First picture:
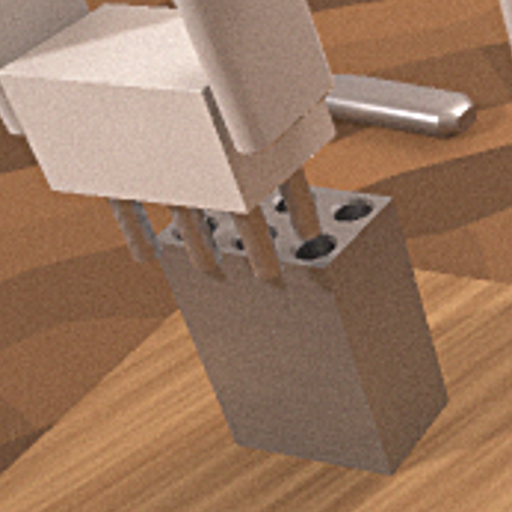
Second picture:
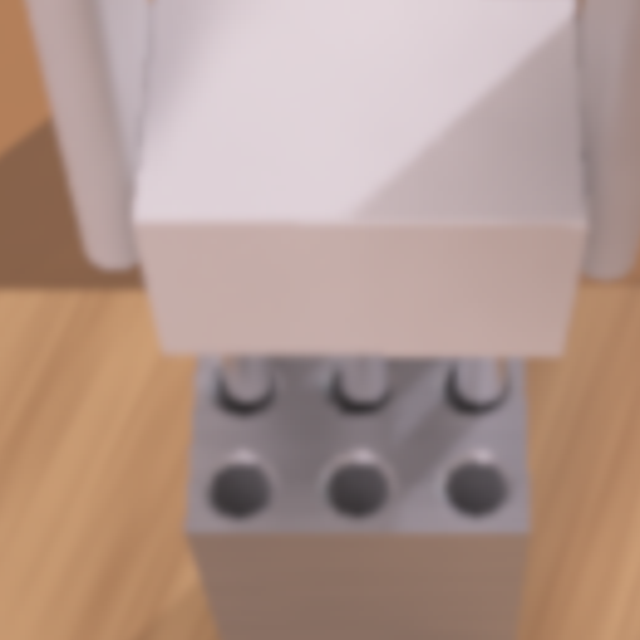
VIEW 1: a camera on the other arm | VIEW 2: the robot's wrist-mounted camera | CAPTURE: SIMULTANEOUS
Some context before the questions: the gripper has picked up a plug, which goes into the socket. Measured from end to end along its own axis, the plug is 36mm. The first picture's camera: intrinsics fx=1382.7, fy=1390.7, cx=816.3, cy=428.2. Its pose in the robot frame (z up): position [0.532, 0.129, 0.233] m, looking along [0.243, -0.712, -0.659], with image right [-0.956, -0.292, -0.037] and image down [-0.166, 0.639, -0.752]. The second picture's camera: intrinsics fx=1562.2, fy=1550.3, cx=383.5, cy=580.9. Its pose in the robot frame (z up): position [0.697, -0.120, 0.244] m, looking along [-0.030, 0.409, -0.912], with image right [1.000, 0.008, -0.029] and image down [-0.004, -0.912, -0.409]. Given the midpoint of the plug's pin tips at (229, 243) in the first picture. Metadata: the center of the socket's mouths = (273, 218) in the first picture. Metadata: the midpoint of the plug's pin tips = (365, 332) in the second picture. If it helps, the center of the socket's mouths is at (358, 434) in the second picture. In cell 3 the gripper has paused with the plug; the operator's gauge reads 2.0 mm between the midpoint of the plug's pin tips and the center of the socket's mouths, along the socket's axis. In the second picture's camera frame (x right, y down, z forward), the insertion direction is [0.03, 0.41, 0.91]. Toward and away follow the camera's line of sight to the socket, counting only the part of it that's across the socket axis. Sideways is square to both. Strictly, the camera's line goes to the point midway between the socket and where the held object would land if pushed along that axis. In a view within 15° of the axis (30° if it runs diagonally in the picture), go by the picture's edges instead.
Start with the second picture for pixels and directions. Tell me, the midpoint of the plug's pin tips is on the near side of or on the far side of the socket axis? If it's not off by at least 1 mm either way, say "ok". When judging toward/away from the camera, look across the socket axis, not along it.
Far side
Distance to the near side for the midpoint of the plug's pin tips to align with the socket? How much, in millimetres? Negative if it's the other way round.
11.1
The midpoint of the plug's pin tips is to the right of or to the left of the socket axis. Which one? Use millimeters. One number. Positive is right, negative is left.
1.6
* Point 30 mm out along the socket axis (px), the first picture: (219, 60)
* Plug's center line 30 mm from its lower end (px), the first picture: (164, 79)
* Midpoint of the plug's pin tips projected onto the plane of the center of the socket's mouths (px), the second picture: (366, 343)
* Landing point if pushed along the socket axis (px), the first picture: (233, 253)
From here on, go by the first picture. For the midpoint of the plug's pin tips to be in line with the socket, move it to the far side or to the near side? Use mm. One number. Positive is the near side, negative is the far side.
-7.6
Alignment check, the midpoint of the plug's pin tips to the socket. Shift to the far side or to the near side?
Far side
